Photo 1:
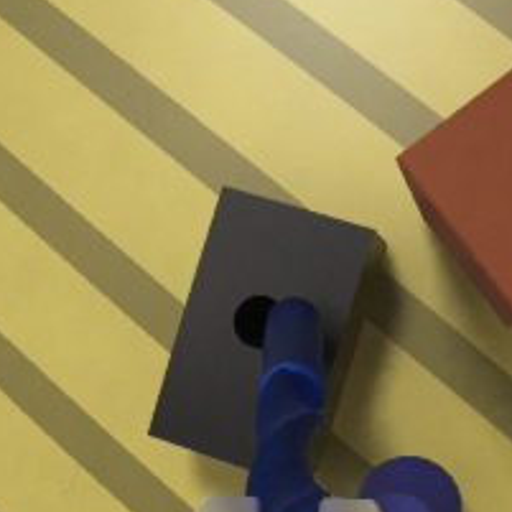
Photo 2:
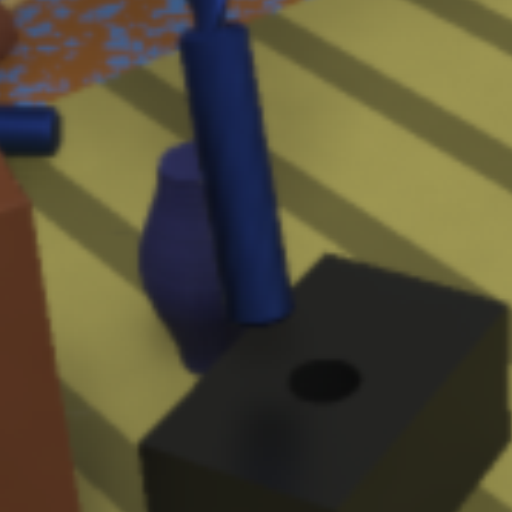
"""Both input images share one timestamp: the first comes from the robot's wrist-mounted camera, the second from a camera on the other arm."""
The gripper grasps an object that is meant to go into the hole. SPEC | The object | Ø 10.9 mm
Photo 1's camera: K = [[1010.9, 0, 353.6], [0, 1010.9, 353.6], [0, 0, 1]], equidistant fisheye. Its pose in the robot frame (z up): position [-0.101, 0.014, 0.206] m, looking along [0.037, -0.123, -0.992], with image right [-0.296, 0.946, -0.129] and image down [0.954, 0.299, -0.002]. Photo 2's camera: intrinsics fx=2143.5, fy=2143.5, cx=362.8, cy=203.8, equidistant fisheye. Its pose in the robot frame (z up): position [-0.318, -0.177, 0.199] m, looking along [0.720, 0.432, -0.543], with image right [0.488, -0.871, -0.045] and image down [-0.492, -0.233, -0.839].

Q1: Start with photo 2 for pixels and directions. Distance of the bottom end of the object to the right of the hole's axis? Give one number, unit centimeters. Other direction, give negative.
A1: -0.90
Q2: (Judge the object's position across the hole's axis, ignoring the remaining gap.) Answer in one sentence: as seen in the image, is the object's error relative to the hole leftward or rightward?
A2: Its error is leftward.
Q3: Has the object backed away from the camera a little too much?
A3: Yes
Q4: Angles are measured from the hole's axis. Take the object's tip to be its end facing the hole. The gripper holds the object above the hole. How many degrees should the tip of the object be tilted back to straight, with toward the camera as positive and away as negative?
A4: -19°
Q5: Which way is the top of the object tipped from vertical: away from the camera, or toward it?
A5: away
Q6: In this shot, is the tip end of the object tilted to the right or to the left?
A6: It's tilted to the right.
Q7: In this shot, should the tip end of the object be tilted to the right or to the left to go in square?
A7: It should be tilted to the left.
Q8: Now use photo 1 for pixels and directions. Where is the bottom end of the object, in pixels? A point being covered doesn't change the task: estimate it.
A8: (293, 321)
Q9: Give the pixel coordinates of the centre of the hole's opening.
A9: (259, 321)
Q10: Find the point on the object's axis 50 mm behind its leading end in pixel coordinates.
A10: (291, 405)
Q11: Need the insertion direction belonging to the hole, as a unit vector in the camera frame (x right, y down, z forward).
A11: [0.13, 0.00, 0.99]
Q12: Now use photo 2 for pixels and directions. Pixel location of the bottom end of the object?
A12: (261, 319)
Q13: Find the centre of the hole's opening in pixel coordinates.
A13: (324, 380)
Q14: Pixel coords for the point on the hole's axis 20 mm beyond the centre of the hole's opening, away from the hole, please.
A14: (317, 275)
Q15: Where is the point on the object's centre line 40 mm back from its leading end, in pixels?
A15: (218, 66)
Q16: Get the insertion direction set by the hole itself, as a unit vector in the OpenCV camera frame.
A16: [0.05, 0.84, 0.54]
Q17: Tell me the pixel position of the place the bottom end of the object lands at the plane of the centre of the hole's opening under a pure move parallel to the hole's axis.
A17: (266, 373)
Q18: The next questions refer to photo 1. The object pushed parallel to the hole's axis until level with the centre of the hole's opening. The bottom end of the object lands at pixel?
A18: (303, 323)
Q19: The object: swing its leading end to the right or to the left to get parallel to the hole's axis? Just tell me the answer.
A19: Right
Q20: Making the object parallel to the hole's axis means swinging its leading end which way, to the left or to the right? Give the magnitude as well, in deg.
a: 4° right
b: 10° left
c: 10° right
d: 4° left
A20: c
